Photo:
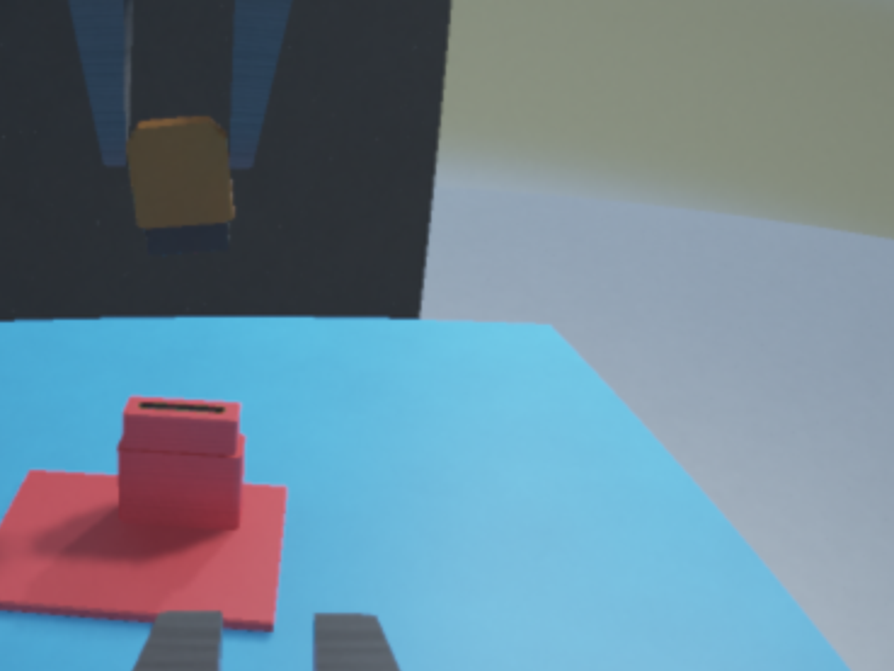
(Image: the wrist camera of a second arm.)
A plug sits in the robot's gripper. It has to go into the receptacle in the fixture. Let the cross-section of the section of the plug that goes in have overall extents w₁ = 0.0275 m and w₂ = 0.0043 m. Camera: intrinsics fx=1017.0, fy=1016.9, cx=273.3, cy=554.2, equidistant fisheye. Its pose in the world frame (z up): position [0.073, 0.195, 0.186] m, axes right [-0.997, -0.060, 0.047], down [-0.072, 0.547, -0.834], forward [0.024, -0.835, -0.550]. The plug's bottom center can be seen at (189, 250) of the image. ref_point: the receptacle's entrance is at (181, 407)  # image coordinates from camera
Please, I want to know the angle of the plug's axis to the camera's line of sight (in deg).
60 degrees

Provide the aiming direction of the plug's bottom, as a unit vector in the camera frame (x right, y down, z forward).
[0.06, 0.68, 0.73]

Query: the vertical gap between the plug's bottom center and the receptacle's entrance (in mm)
45.2 mm

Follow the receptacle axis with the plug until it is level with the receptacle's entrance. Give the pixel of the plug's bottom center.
(187, 373)

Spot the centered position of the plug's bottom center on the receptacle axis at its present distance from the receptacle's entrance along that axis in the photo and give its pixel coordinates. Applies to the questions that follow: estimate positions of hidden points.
(183, 275)

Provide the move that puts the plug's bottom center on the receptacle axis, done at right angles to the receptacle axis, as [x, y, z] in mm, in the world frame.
[-1.9, 27.9, 0.0]

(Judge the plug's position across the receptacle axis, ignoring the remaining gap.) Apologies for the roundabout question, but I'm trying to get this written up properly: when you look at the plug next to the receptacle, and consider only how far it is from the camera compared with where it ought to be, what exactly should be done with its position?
Move it closer to the camera

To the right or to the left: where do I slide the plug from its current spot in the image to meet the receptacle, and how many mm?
To the left, 1.9 mm

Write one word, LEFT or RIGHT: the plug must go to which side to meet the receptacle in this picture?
LEFT

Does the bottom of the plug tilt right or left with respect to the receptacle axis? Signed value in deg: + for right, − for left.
7

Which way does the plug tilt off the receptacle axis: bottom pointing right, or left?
Right

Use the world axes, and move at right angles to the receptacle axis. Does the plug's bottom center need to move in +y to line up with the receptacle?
Yes

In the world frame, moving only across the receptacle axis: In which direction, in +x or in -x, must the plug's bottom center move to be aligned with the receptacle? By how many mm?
-x, 1.9 mm

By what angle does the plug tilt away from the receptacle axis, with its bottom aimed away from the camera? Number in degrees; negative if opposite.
14

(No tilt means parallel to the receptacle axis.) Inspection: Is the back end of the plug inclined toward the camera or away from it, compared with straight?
The back end is inclined 14° toward the camera.
